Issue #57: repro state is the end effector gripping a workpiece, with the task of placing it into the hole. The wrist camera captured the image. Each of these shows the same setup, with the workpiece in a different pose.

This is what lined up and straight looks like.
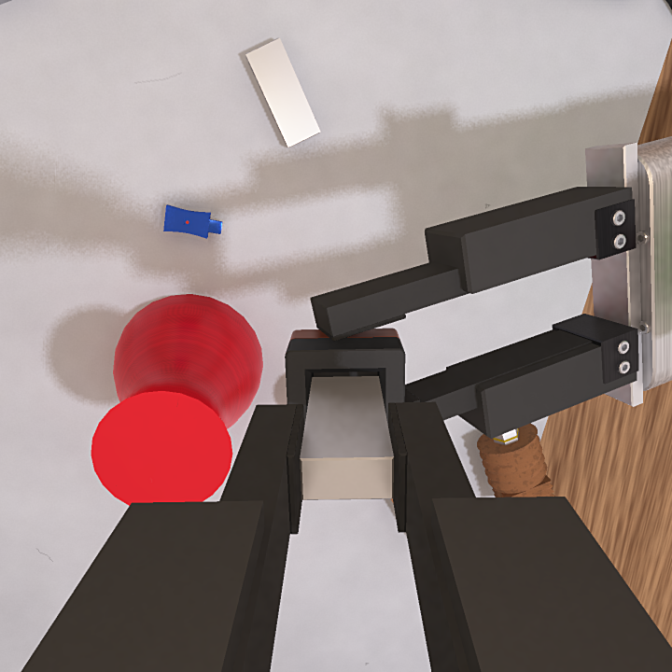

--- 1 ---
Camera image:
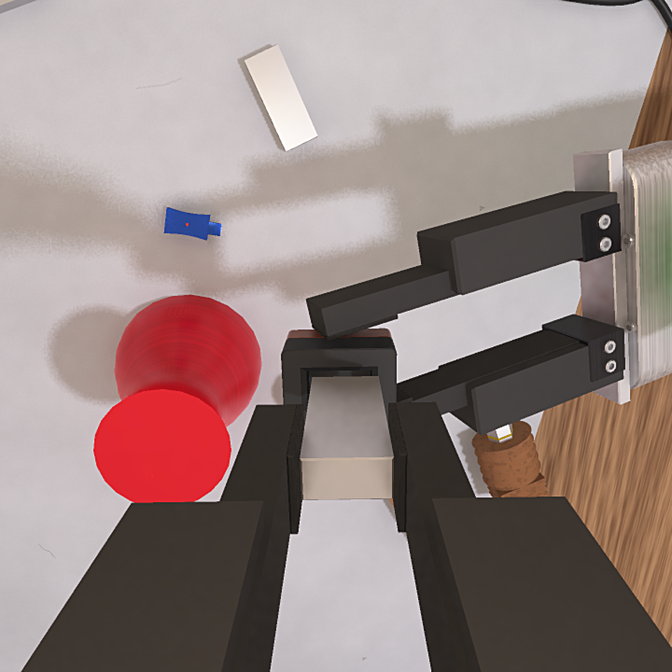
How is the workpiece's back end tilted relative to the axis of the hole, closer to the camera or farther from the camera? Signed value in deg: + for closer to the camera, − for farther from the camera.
0
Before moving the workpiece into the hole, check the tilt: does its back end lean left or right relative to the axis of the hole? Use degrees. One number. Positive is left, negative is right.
0
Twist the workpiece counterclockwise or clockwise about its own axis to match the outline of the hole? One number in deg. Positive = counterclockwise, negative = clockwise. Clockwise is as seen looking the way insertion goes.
0
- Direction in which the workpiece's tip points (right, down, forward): [0.00, -0.27, 0.96]

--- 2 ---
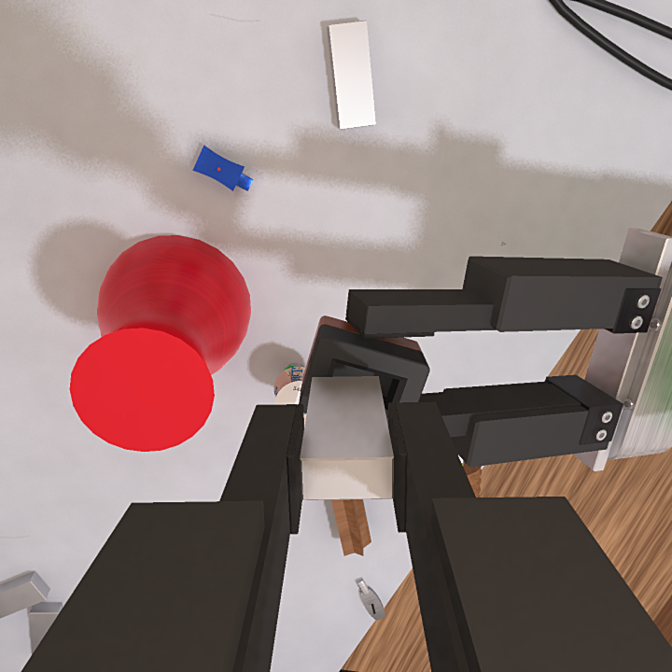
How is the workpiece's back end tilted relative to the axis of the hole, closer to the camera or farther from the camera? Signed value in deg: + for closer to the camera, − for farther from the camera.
+2
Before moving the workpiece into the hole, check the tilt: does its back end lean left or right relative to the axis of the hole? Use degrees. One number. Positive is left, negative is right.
+1
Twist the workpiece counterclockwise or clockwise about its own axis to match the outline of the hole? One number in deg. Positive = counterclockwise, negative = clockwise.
-17
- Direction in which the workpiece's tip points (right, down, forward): [0.00, -0.27, 0.96]

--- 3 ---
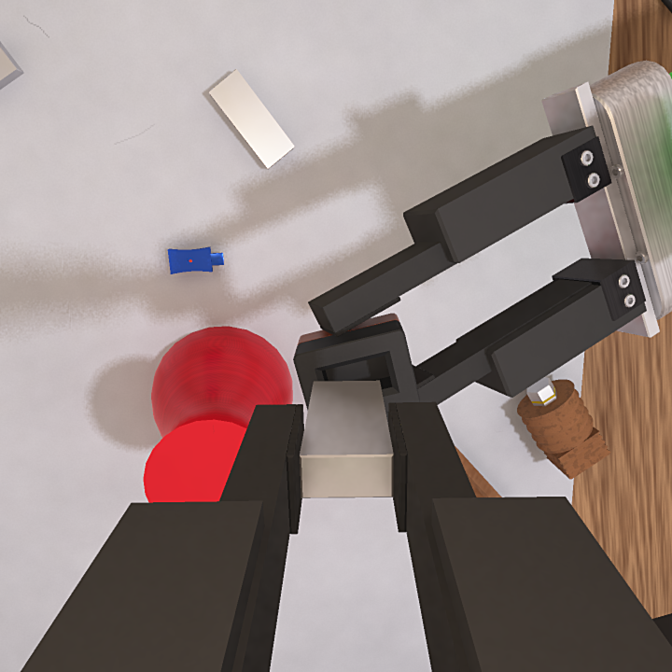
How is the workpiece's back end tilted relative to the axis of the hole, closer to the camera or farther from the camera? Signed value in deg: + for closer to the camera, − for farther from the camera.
+2
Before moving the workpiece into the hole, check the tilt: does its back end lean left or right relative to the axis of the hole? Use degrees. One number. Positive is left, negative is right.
0
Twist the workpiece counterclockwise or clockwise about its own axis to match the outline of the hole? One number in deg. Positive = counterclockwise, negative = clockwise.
+13
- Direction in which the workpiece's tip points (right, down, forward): [0.01, -0.24, 0.97]

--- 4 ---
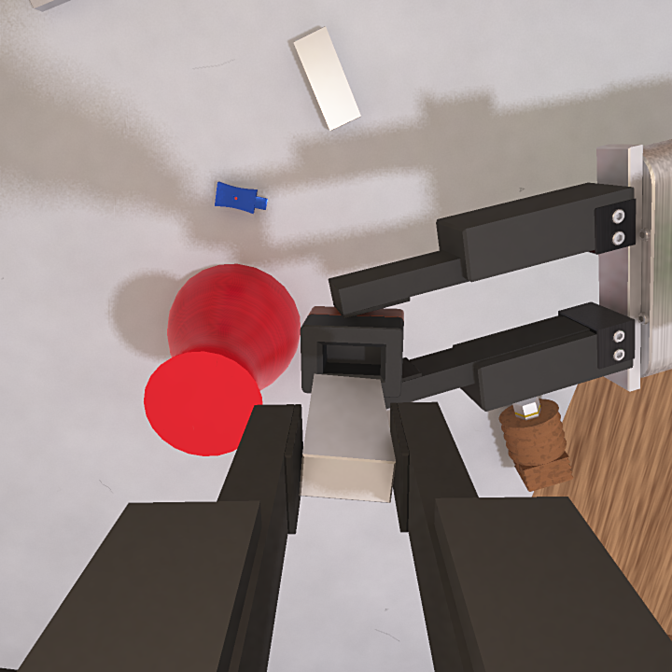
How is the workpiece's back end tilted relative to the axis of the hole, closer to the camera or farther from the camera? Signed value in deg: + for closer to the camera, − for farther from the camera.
+5
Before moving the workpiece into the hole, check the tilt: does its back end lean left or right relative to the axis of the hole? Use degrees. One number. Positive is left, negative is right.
-6
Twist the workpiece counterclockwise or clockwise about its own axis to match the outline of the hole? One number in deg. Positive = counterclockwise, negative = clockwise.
+5
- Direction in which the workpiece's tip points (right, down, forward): [0.00, -0.27, 0.96]

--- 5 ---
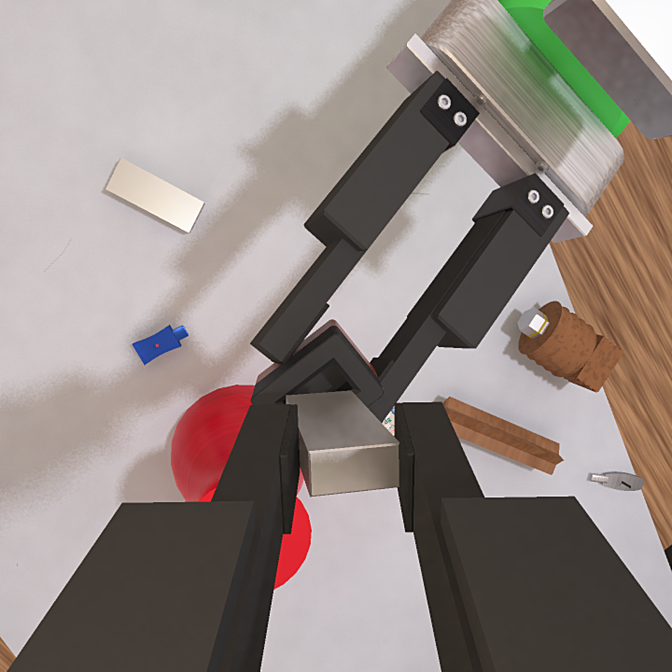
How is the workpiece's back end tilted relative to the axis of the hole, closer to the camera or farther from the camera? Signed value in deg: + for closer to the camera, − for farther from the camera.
+5
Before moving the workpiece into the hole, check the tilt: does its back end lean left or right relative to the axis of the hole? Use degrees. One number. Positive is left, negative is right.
-8
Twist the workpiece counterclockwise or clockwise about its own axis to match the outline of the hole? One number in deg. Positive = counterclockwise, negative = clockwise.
+37
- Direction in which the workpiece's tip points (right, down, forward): [-0.19, -0.13, 0.97]

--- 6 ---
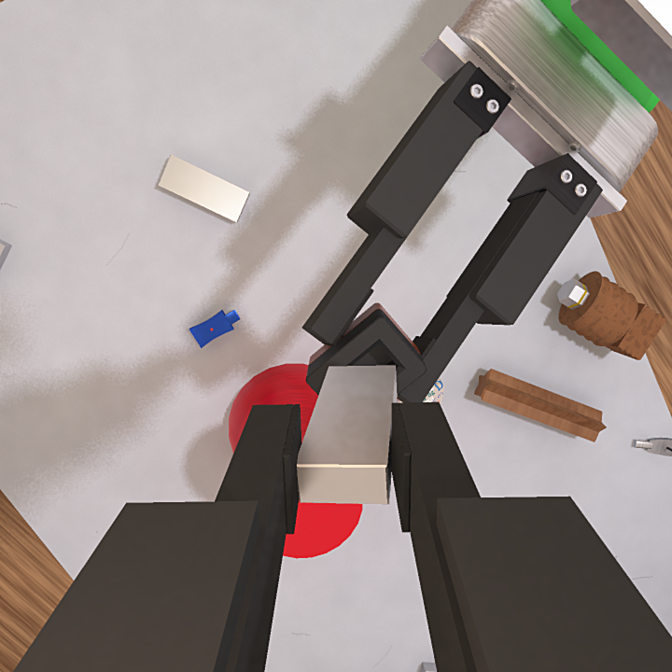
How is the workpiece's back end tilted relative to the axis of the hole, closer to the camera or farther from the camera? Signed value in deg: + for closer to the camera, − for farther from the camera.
-5
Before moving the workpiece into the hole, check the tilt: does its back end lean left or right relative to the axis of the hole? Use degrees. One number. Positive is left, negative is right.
+8
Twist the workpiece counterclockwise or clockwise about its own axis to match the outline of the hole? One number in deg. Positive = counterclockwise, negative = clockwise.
+37
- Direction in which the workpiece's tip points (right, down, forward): [0.13, -0.37, 0.92]

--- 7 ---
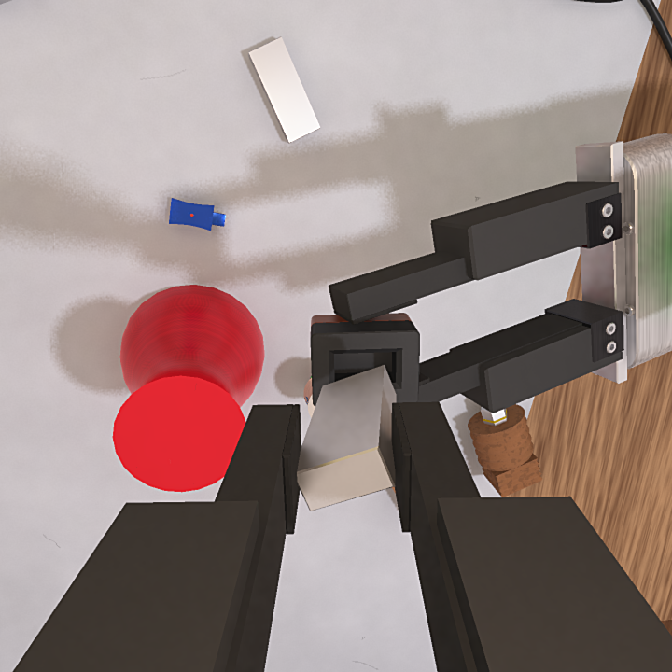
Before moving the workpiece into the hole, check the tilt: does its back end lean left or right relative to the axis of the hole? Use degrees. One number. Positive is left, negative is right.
+8
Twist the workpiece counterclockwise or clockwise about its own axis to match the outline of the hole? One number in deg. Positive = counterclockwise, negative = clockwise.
-21
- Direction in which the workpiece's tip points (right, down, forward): [0.10, -0.29, 0.95]
